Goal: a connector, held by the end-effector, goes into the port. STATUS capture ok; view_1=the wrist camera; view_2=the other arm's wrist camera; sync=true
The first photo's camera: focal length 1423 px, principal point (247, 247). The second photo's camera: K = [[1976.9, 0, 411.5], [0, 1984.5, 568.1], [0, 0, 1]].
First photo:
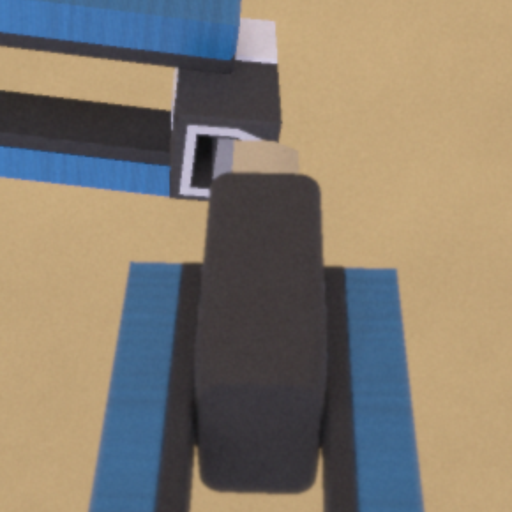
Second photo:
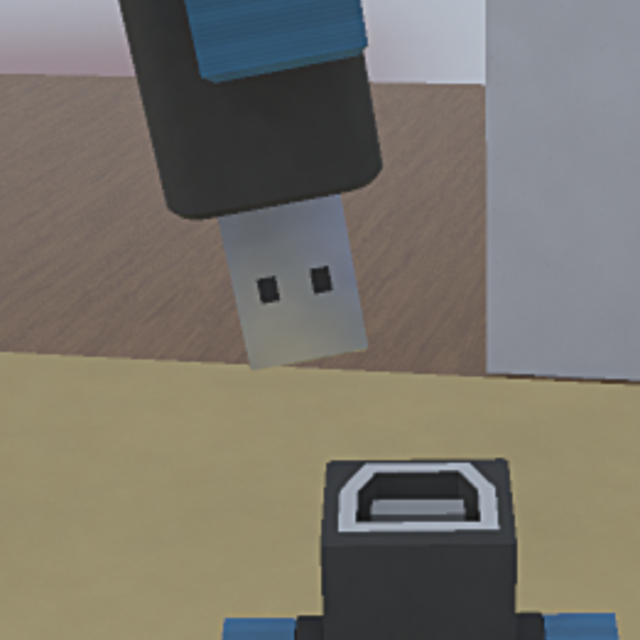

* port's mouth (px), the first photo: (224, 163)
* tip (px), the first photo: (265, 170)
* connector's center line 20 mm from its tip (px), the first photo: (263, 268)
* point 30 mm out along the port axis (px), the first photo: (228, 336)
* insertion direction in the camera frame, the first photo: [-0.03, -0.66, 0.75]
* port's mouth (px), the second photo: (417, 496)
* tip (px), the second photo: (306, 338)
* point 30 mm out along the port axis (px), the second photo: (411, 64)
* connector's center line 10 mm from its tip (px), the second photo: (279, 203)
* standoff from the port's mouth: 10.3 mm
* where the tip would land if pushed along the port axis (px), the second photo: (312, 474)
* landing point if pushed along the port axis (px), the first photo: (262, 117)
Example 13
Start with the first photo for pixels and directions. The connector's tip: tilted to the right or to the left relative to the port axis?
right
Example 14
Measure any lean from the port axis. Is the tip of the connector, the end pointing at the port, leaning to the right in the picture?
Yes
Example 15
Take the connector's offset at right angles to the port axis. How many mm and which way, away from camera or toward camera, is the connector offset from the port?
6.8 mm toward the camera.
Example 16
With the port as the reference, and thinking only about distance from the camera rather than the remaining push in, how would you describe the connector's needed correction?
Further from the camera
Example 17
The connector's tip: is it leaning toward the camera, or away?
away
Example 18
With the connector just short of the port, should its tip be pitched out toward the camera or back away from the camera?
Out toward the camera
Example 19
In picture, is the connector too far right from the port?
Yes
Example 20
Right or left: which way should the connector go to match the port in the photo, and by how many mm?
Left, 4.9 mm
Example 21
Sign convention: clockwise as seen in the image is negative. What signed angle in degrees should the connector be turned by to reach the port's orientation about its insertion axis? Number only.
-6
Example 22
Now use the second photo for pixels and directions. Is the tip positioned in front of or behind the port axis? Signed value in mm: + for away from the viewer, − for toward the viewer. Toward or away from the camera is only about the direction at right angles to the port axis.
+4.0
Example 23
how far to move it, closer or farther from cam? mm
closer, 4.0 mm
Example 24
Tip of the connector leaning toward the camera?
No
